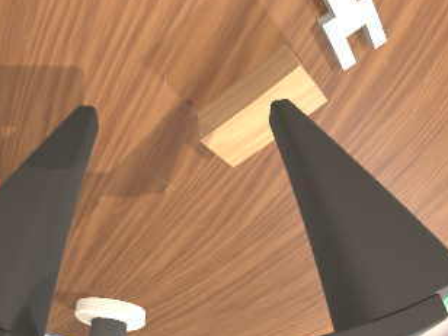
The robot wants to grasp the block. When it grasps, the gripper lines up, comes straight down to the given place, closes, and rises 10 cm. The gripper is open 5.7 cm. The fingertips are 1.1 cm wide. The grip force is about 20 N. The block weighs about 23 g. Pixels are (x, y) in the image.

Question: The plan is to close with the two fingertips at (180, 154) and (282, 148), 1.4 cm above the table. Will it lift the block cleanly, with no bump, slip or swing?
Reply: No.
